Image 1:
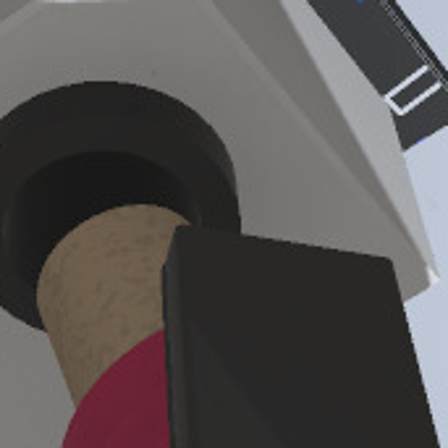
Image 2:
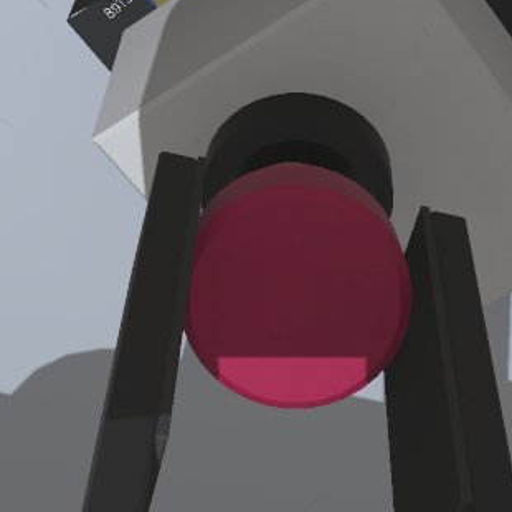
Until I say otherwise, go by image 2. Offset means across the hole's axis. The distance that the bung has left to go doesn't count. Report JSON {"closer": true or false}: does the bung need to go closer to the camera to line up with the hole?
{"closer": false}
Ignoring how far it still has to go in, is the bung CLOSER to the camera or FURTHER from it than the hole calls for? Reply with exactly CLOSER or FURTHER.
CLOSER
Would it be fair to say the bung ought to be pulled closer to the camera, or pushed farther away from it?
pushed
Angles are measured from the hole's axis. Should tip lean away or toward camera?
toward
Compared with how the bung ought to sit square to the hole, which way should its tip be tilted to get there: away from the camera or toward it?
Toward it
